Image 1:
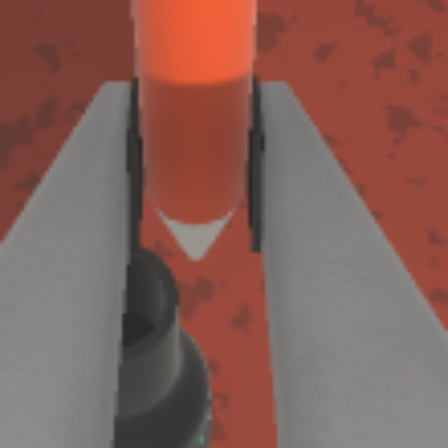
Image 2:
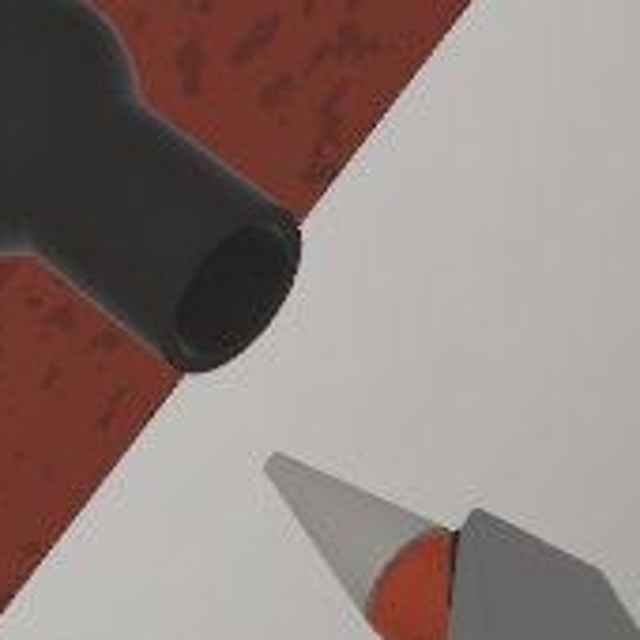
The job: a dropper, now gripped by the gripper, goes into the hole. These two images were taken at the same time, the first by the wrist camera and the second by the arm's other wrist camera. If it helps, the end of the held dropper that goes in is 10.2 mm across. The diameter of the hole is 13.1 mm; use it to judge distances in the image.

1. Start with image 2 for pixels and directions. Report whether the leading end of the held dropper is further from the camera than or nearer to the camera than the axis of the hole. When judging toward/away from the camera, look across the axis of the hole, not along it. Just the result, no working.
Further

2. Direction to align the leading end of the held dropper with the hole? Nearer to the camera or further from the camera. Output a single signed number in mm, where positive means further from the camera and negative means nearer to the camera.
-4.6

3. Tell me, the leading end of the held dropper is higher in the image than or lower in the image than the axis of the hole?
Lower

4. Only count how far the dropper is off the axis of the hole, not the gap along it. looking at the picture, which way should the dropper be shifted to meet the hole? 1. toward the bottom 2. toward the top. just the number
2

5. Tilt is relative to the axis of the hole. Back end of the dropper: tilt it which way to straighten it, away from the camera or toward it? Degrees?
Away from the camera, 2°

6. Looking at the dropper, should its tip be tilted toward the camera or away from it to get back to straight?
toward
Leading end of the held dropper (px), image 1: (195, 251)
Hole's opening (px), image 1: (110, 299)
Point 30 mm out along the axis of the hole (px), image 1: (96, 171)
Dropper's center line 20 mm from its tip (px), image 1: (195, 169)
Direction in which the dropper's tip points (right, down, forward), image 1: [0.02, 0.46, 0.89]
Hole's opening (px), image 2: (232, 291)
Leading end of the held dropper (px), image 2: (272, 462)
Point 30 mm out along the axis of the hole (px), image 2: (493, 494)
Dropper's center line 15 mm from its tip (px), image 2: (394, 564)
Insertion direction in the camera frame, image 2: [-0.73, -0.61, 0.32]
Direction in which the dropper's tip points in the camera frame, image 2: [-0.70, -0.61, 0.36]
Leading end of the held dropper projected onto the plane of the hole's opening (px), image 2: (189, 394)
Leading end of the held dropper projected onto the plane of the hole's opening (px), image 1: (195, 292)
